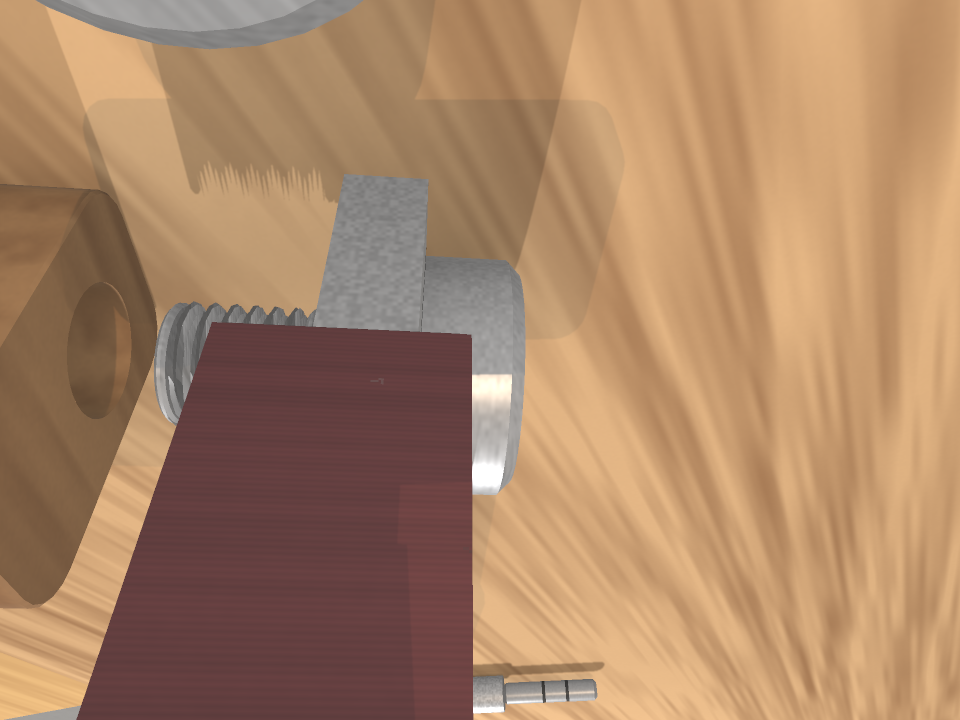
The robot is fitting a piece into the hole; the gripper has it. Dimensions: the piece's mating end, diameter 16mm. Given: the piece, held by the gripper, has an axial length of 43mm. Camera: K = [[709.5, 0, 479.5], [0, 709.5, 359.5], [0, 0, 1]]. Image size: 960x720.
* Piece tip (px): [176, 362]
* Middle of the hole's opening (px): [102, 350]
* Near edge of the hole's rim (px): [67, 348]
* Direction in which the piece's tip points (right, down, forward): [-1.00, -0.05, -0.07]
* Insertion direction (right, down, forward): [-1.00, -0.05, -0.07]
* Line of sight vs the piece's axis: 71 degrees
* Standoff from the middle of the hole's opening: 9.8 mm
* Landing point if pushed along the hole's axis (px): [96, 359]
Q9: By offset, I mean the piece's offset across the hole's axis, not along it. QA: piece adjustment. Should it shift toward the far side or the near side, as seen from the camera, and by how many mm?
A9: Far side, 1.5 mm
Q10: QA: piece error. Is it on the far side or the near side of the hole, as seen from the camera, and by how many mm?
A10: Near side, 1.5 mm
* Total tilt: 0 degrees
